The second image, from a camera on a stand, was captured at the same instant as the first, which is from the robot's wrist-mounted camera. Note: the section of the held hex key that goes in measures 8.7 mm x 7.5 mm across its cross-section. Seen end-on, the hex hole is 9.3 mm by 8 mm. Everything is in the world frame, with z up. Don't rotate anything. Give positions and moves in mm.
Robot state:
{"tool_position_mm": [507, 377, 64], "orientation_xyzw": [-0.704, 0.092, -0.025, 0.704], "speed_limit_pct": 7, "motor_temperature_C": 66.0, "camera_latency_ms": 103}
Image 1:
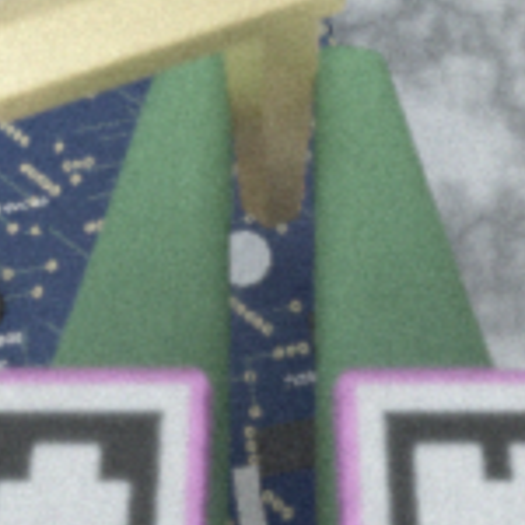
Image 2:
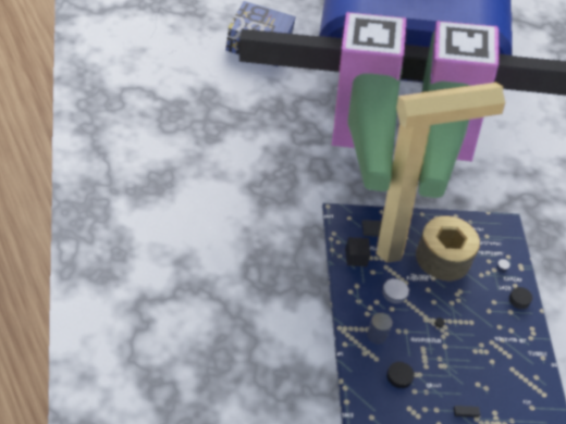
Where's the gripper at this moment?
[507, 377, 64]
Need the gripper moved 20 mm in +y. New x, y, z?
[507, 397, 64]
